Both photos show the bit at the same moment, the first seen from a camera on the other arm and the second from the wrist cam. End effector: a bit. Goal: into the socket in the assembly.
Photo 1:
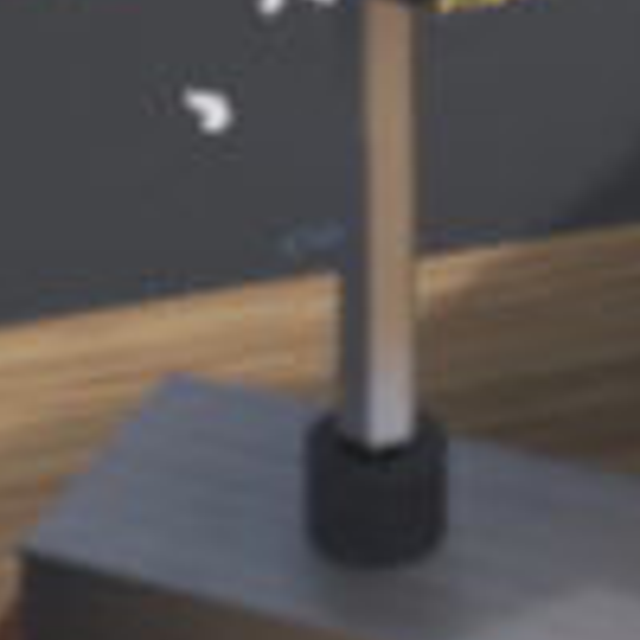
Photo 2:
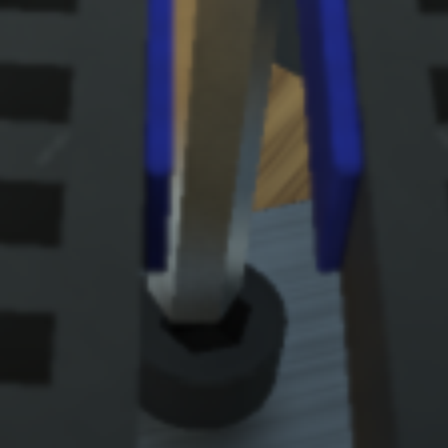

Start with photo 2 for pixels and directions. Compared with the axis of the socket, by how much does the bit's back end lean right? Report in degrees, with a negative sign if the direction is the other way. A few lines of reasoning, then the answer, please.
Bottom at (194, 291)
30 mm back along its center line: (214, 83)
If it were straight, that would be at (213, 83)
The difference has a component of 1.3 px right
At about 15.24 px/mm, that's 1.3 / 15.24 = 0.1 mm
Its back end leans asin(0.1 / 30) = 0° that way
Answer: 0

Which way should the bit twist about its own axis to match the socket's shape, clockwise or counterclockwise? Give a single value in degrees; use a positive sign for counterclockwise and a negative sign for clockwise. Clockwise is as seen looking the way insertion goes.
14

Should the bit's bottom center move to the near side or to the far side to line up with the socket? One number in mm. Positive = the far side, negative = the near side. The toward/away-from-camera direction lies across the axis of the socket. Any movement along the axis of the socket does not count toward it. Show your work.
Photo 2: bottom at (194, 291), socket at (205, 316)
Photo 1: bottom at (376, 426), socket at (375, 438)
Let g be the gap along the axis, d the offset away from photo 2's camera, and s the offset to the right in photo 2
s ≈ -1.1 mm
In photo 2 it looks 2.1 mm out along the axis: 0.47 g + 0.88 d + 0.01 s = 2.1
In photo 1 it looks 1.0 mm out along the axis: 0.82 g - 0.42 d + 0.39 s = 1.0
Solving: g = 2.3 mm, d = 1.2 mm
Answer: -1.2
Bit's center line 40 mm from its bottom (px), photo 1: (375, 20)
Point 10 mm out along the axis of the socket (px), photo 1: (375, 343)
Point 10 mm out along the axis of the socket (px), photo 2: (212, 259)
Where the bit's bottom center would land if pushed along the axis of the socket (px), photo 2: (192, 304)
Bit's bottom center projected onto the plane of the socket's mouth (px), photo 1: (376, 448)
